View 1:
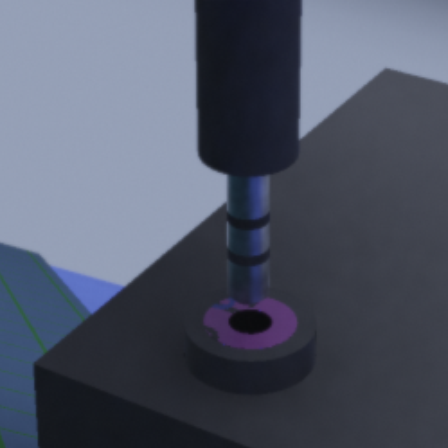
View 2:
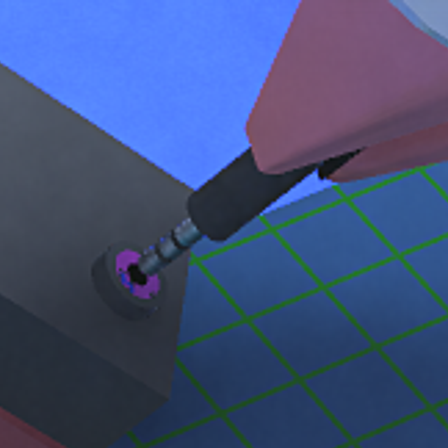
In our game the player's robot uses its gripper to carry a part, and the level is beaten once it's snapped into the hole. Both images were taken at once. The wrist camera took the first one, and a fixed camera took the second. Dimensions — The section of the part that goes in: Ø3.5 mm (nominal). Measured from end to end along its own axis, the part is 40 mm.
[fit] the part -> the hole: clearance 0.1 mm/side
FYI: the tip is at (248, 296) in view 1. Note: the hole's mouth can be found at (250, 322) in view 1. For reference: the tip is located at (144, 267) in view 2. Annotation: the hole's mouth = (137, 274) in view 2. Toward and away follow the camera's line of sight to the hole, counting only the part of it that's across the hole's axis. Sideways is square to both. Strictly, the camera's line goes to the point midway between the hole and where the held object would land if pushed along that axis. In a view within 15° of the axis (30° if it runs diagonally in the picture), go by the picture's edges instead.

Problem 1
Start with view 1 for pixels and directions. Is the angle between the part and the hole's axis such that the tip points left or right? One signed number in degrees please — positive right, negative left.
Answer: 0.7

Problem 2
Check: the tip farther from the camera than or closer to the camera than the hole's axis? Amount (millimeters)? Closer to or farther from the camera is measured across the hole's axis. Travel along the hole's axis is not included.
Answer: 1 mm farther

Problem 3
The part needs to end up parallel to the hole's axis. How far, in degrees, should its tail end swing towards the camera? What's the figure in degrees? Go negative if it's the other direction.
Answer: -0.8
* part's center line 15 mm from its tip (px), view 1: (248, 140)
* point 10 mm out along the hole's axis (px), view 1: (251, 220)
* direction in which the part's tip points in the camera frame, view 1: [0.02, 0.85, 0.52]
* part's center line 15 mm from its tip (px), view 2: (213, 212)
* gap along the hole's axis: 2 mm
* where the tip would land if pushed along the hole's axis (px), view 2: (134, 275)
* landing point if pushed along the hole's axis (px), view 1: (248, 318)
